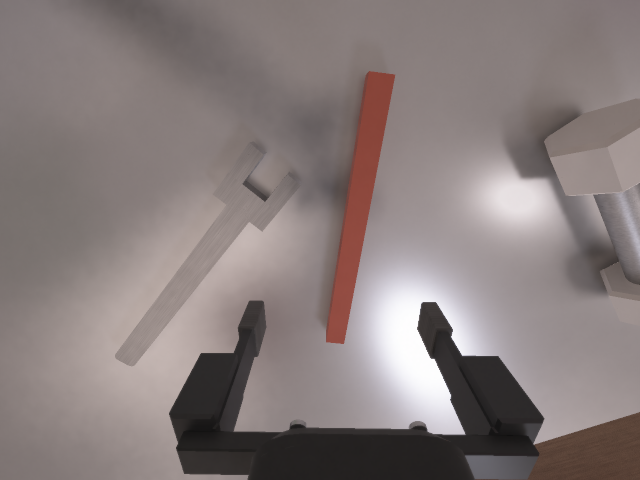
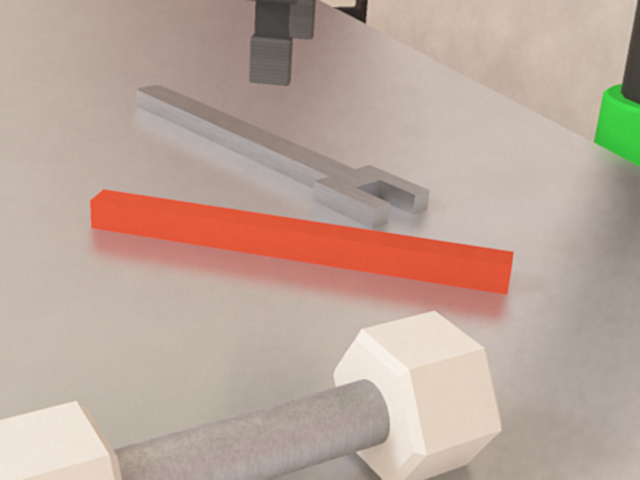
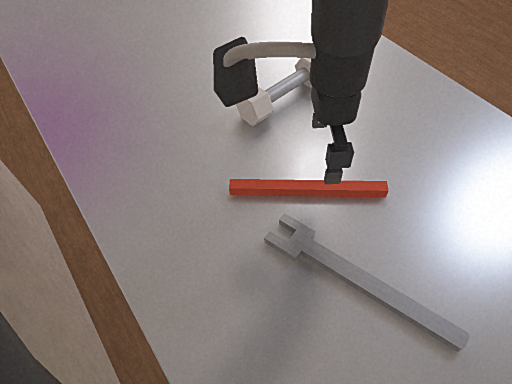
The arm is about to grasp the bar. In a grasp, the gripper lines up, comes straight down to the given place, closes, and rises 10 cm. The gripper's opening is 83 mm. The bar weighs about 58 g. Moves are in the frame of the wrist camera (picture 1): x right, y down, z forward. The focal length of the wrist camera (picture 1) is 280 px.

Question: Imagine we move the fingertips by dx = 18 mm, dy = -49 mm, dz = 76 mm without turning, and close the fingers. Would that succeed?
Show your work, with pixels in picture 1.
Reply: Open fingertips: (305, 230) and (407, 230)
Their height above the table: 13 mm
Way in: clear.
The fingers overlap it by 3 mm from their tips.
Width at the pads: 18 mm
Once gripped, the pads press on it about 5° from head-on.
Weight: about 58 g
Center of mass: (353, 230), 2 mm horizontally from the middle of where it's gripped
The pads can hold that.
Answer: Yes
